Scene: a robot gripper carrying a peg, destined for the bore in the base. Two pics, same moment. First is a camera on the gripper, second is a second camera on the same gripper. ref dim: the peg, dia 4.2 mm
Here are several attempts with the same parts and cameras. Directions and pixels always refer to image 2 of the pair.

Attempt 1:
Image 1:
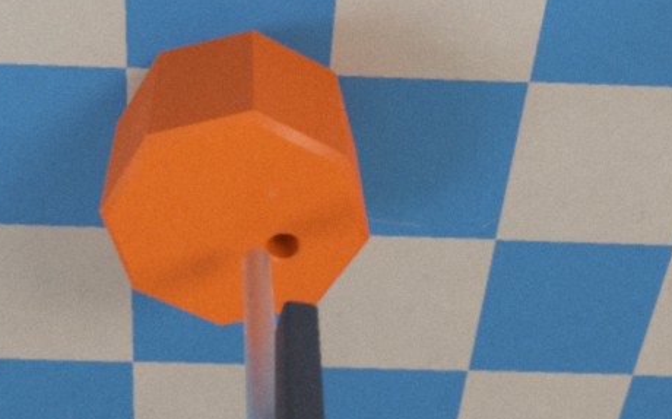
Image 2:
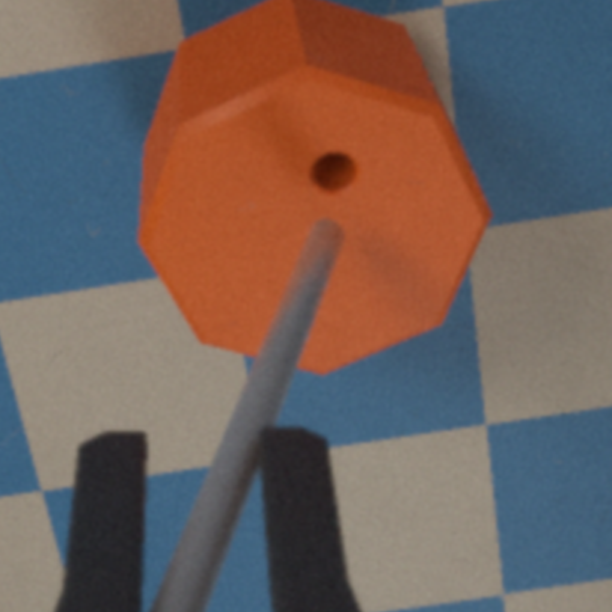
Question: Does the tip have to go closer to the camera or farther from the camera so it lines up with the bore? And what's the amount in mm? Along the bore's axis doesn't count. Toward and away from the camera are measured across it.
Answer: 4 mm closer
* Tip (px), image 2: (327, 234)
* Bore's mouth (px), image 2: (335, 173)
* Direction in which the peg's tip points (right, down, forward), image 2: [0.28, -0.41, 0.87]

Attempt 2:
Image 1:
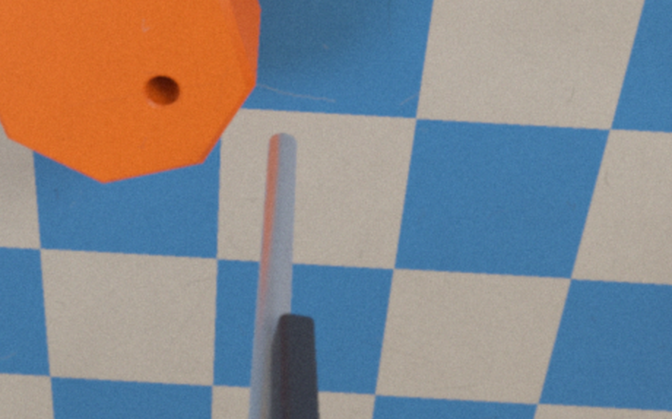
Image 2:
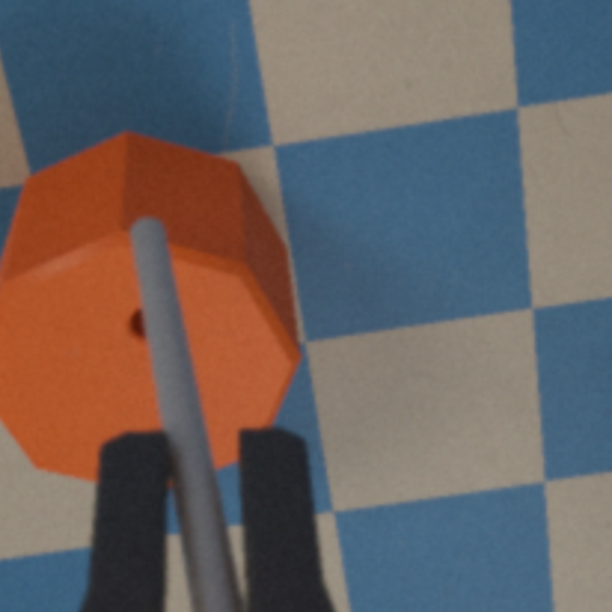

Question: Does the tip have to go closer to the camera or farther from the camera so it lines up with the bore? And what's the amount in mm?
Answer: 19 mm farther
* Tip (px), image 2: (147, 233)
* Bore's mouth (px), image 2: (150, 324)
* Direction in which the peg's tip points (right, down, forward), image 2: [-0.16, -0.42, 0.90]

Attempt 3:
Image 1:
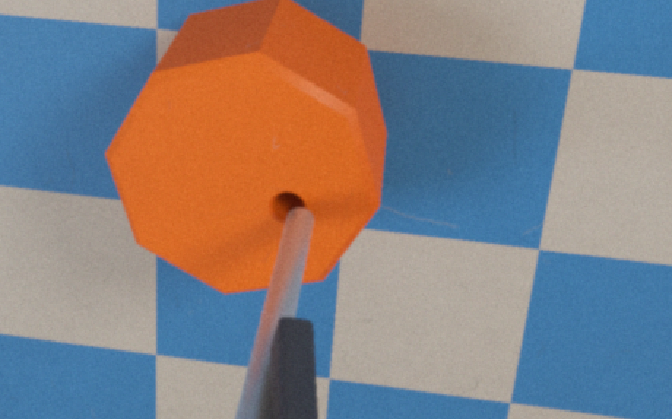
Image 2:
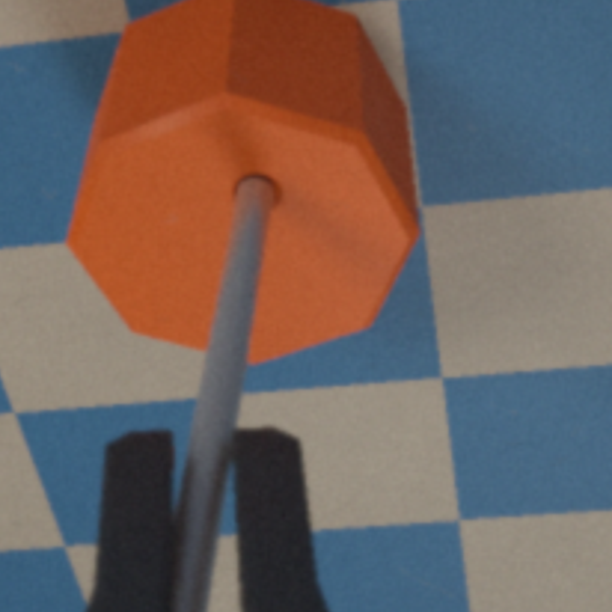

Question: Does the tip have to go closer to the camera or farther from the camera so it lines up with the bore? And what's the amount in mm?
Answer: 2 mm farther
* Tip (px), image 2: (255, 192)
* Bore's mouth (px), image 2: (257, 193)
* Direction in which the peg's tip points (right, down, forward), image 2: [0.13, -0.55, 0.83]

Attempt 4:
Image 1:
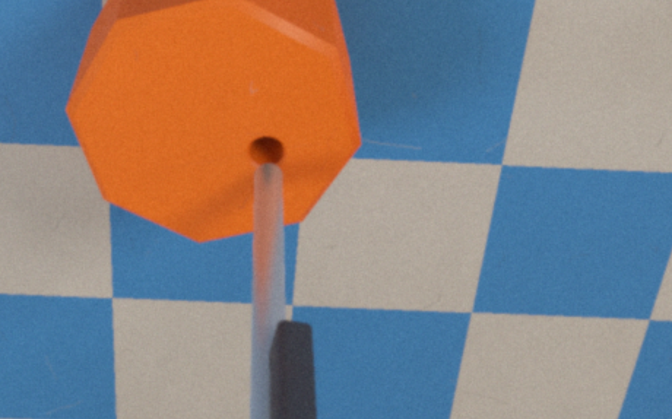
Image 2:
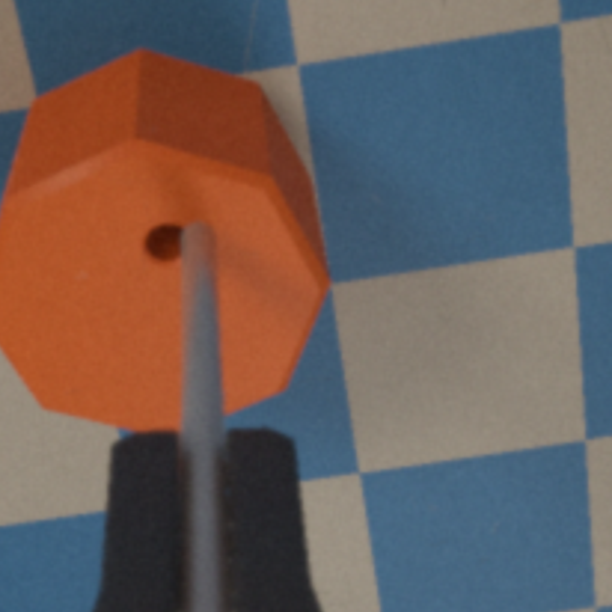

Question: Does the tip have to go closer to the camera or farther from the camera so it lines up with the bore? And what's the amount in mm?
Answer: 1 mm farther
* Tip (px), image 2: (198, 237)
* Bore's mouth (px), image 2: (167, 244)
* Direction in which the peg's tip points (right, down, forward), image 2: [-0.03, -0.40, 0.92]

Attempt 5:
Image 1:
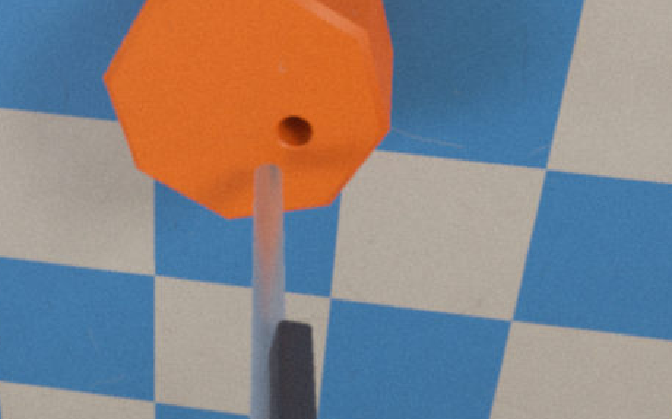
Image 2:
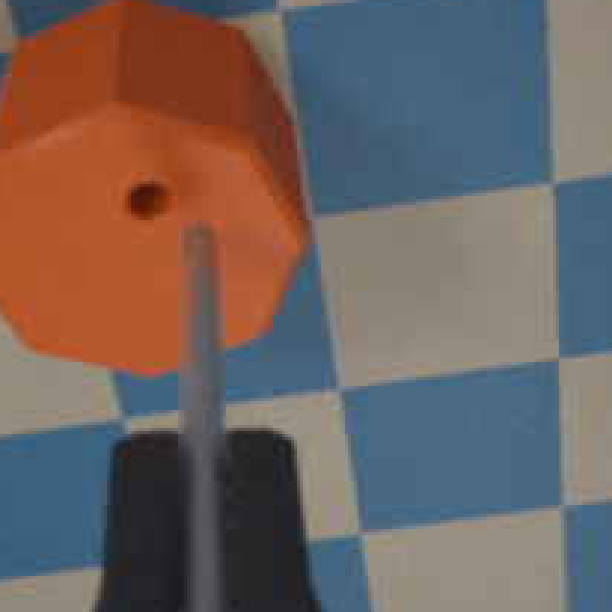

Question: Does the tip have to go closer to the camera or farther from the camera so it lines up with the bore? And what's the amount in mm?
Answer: 2 mm closer
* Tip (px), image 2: (198, 237)
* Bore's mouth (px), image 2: (148, 202)
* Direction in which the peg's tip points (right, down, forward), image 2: [-0.03, -0.40, 0.92]

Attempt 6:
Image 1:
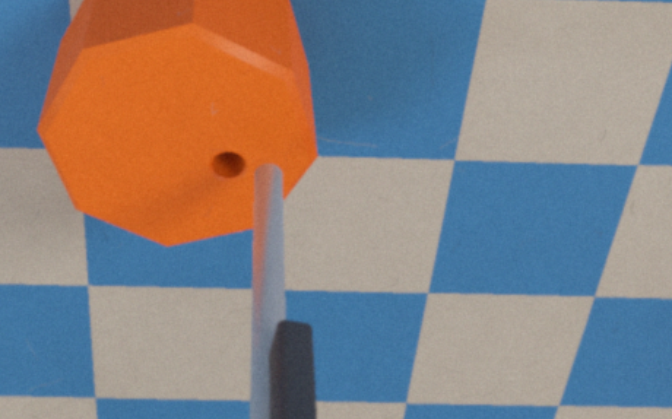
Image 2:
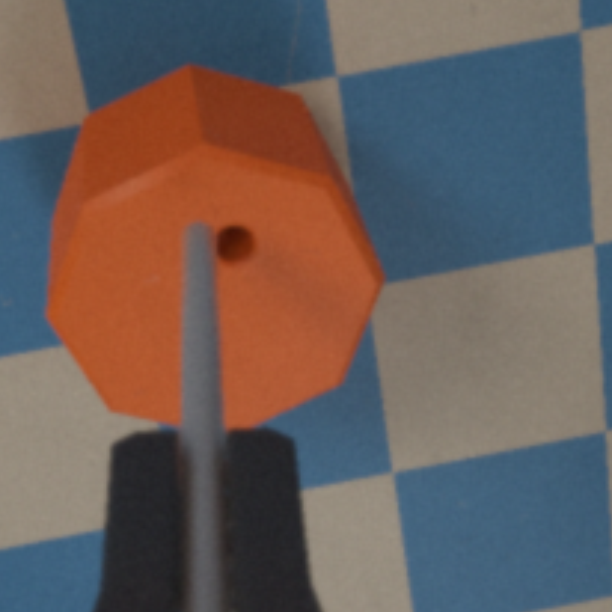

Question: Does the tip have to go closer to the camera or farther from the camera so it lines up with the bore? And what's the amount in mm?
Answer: 6 mm farther
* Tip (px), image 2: (198, 237)
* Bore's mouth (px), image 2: (234, 245)
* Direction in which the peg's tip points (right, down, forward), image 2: [-0.03, -0.40, 0.92]
